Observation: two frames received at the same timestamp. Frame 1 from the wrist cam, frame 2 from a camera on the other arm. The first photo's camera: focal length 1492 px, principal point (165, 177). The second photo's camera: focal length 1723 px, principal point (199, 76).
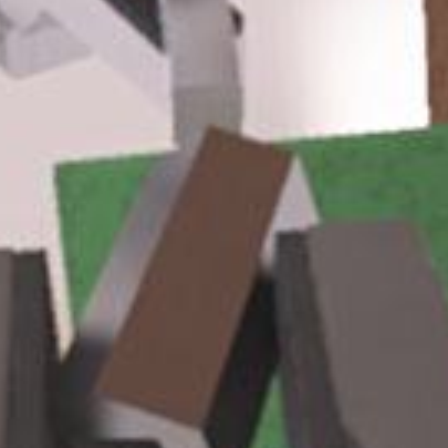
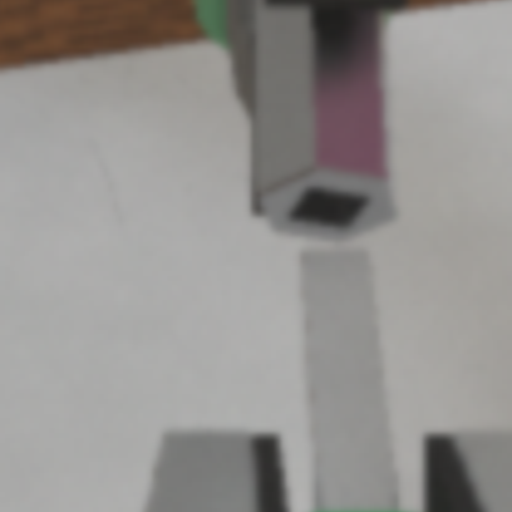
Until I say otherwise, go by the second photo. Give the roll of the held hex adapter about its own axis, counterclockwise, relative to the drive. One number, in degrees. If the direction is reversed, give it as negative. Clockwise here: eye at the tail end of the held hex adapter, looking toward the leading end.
17

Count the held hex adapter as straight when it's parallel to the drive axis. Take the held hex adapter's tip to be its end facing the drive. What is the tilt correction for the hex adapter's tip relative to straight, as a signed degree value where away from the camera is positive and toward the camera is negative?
-18°

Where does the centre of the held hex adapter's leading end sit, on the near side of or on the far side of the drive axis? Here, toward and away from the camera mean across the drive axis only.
far side

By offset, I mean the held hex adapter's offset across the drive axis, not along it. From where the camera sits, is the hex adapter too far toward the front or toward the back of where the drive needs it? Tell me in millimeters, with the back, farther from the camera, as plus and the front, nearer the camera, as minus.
+1.6 mm
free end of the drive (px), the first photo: (207, 115)
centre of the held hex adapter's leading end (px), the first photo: (235, 194)
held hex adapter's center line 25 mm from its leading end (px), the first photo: (152, 411)
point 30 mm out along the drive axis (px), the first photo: (237, 351)
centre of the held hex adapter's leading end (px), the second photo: (328, 208)
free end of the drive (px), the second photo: (333, 274)
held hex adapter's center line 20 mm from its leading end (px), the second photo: (322, 45)
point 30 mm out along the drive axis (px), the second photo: (315, 83)
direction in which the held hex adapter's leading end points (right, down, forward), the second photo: [-0.01, 0.82, -0.58]
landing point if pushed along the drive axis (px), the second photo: (335, 286)
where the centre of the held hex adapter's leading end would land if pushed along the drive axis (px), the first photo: (224, 116)
